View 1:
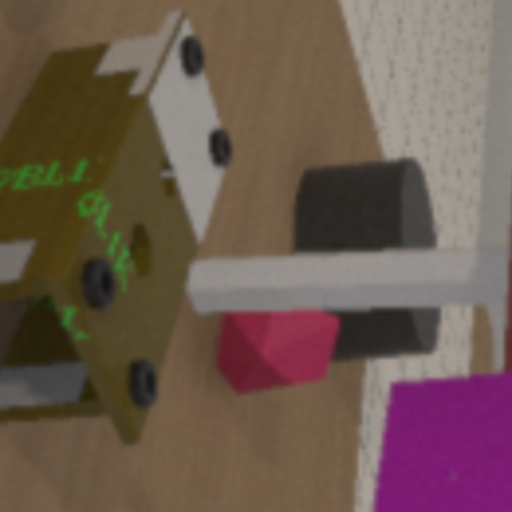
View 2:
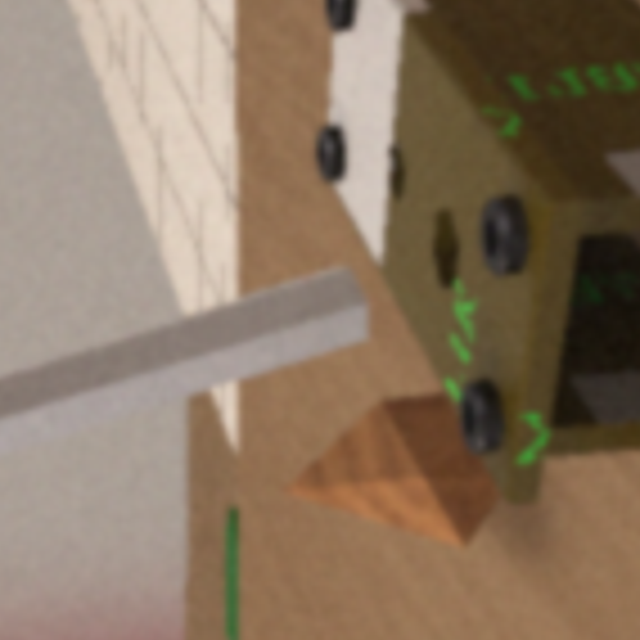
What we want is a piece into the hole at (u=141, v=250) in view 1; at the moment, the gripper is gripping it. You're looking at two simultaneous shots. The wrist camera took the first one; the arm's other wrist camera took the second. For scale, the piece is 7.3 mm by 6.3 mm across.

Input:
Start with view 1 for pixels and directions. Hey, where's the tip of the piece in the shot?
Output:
(201, 285)
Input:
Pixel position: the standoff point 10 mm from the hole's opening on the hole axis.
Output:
(209, 243)
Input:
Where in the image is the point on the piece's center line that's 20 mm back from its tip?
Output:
(338, 280)
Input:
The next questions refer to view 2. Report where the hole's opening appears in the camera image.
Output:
(445, 249)
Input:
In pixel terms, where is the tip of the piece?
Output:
(350, 303)
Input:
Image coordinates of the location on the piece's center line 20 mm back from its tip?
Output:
(134, 371)
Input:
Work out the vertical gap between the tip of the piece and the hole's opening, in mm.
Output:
11
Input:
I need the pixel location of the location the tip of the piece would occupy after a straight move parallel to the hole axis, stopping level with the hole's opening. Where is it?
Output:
(474, 291)
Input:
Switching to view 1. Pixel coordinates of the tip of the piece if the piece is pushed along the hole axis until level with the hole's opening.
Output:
(127, 292)
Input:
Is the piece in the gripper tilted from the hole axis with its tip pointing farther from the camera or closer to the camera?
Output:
Farther
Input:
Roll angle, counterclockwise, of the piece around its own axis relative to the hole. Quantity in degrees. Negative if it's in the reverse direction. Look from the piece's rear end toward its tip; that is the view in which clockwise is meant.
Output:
-3
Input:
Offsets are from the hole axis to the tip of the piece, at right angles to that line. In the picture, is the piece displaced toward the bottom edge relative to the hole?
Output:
Yes
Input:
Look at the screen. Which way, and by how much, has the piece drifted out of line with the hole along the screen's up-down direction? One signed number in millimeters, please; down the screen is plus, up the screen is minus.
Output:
+5 mm
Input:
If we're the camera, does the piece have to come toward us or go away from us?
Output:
away from us
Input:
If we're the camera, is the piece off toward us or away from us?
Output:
toward us
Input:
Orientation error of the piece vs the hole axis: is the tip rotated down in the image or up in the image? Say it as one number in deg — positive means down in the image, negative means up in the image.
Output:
-3
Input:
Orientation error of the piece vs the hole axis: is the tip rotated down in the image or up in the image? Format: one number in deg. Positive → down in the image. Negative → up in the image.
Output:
-3
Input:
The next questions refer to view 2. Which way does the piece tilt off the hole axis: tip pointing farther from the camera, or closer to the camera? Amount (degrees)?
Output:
8° farther
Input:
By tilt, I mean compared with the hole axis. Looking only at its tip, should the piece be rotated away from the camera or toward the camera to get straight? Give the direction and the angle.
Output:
Toward the camera, 8°
